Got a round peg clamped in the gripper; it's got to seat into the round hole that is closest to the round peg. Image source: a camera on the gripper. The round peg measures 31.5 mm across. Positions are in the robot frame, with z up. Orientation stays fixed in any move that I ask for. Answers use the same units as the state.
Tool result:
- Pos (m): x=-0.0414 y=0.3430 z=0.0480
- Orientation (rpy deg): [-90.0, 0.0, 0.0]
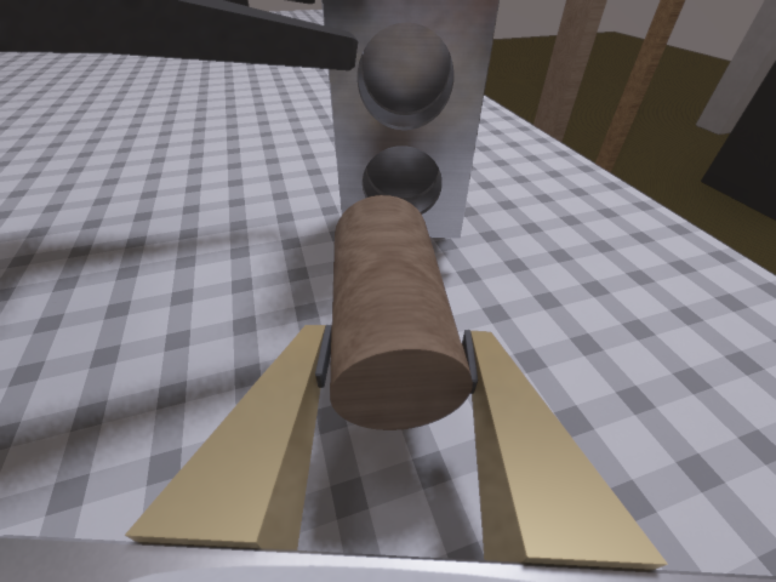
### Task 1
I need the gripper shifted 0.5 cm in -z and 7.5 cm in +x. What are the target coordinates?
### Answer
x=0.0336 y=0.3430 z=0.0430
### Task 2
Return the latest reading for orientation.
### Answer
[-90.0, 0.0, 0.0]
